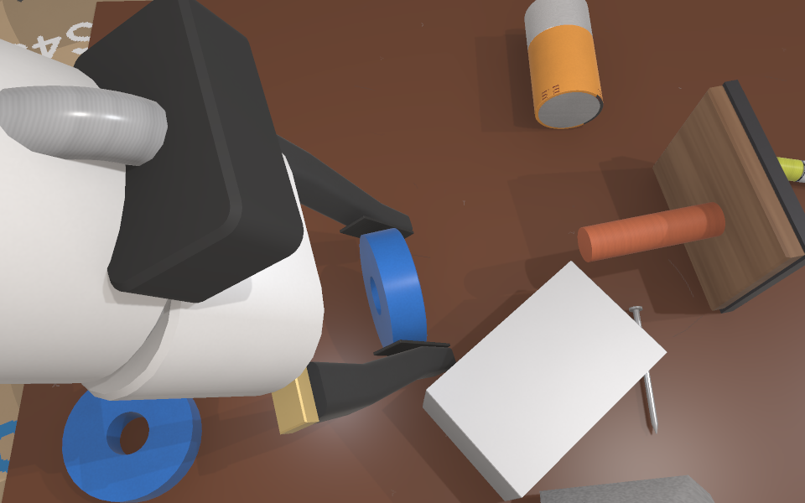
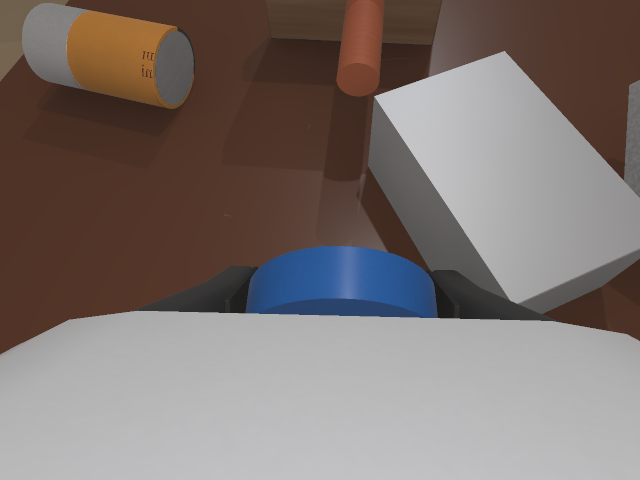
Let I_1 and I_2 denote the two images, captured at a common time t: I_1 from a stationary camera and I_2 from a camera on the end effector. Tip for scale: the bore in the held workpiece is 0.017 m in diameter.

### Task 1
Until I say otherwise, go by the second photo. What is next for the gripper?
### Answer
Swing the held workpiece's back end 3.9 deg left and 5.4 deg away from the camera, pivoting on its leading end. Move the held workpiece 1.1 mm left and 8.1 mm toward the camera. Then push it straight on.
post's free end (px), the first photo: (584, 244)
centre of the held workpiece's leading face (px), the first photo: (407, 288)
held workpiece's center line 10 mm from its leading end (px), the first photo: (384, 293)
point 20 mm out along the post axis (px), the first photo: (538, 253)
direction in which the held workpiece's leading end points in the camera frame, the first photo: [0.96, -0.22, 0.20]
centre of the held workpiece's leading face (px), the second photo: (341, 293)
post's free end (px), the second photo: (357, 80)
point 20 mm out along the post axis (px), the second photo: (353, 124)
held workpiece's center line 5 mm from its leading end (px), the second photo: (340, 310)
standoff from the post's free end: 75.6 mm
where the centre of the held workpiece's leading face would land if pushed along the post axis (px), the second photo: (359, 97)
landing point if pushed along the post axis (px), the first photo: (580, 254)
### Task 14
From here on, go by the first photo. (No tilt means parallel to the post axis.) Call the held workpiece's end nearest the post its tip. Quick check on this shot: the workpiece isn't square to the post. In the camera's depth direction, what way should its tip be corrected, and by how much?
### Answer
Toward the camera, 6.3°
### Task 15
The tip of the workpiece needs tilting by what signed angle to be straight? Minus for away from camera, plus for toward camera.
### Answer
+6.3°
